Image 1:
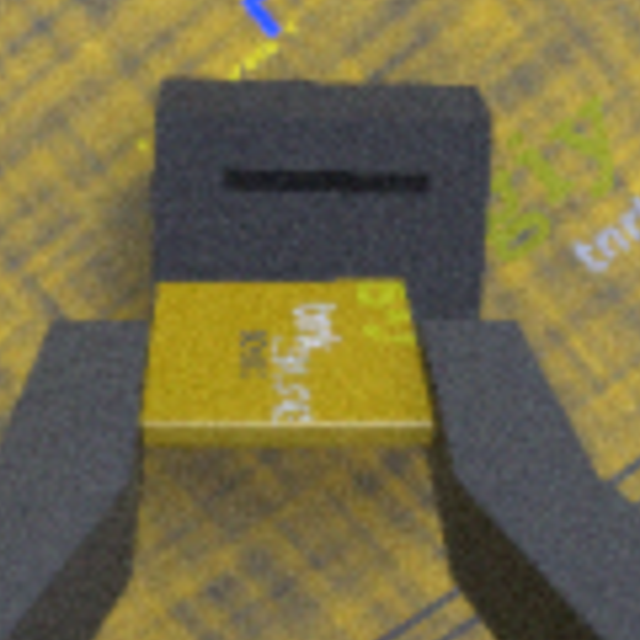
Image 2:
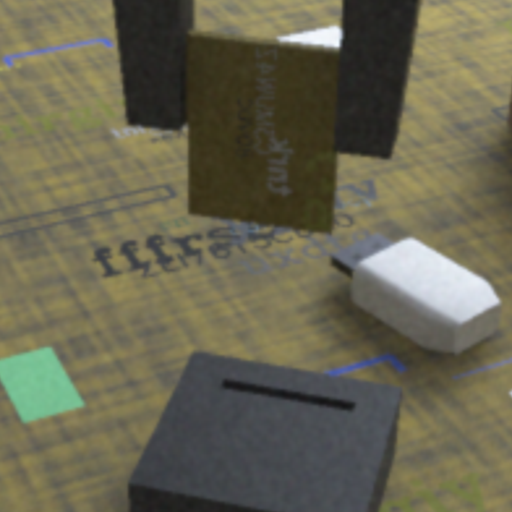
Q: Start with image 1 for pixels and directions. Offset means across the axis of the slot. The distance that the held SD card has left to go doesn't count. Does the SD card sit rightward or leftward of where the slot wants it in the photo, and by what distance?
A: Leftward, 6 mm
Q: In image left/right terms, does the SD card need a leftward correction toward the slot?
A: No
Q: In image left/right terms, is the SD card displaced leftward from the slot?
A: Yes
